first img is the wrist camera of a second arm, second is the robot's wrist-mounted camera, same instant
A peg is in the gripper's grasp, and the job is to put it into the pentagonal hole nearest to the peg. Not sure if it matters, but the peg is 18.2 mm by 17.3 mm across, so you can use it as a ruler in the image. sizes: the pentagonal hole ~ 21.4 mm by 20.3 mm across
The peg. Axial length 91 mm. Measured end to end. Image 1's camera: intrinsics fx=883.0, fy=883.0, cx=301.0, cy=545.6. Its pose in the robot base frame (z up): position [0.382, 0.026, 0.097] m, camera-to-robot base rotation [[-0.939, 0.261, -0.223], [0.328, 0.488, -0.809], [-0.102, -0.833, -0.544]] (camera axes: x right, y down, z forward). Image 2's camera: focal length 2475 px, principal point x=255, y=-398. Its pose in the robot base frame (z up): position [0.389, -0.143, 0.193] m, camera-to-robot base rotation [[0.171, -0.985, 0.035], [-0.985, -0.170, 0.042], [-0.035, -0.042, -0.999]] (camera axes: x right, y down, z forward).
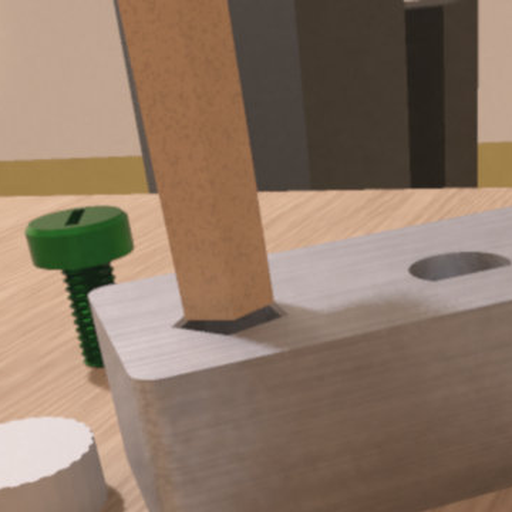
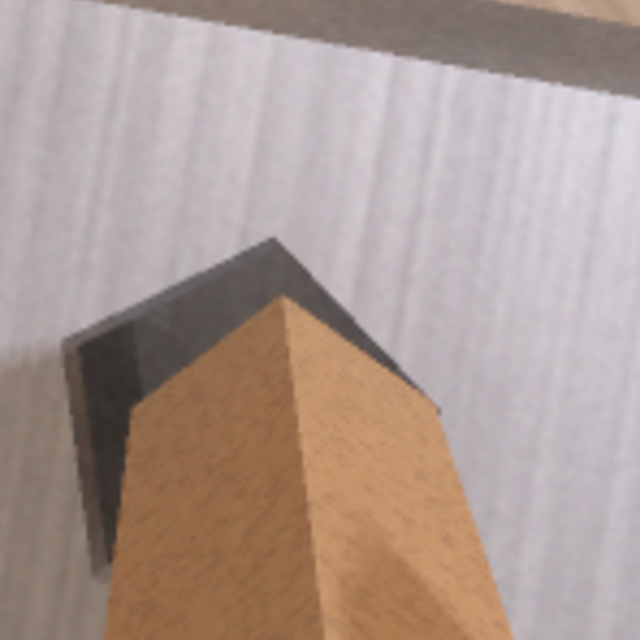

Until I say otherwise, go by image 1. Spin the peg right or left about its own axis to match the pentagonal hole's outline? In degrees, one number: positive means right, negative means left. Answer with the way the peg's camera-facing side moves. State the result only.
-11
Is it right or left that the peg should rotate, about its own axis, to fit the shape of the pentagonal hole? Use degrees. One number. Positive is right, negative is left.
-11
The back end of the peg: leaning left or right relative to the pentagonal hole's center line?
Left
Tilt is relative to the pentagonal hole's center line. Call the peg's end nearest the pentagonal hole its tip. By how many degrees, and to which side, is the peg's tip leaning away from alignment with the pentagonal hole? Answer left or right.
2 degrees, right
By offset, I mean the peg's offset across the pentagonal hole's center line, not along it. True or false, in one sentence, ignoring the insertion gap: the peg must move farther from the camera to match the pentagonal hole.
False, it must not move farther from the camera.
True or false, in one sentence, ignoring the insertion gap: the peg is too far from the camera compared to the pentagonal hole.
True, it is too far from the camera.
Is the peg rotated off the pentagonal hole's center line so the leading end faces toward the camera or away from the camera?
Toward
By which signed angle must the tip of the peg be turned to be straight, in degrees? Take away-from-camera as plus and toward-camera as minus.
+2°
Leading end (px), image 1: x=228, y=307
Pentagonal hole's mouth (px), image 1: x=230, y=314
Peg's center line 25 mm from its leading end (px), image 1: x=203, y=176
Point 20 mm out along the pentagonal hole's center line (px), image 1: x=215, y=210
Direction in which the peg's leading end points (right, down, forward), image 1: [0.14, 0.85, 0.51]
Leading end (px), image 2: x=284, y=455
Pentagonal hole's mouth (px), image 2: x=239, y=438
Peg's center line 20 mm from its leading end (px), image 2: x=295, y=566
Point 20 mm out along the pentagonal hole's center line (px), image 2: x=223, y=551
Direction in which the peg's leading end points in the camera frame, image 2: [-0.02, 0.06, 1.00]
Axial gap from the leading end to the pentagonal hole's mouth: 0.7 mm
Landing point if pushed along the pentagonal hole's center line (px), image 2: x=284, y=452
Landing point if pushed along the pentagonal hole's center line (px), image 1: x=228, y=310
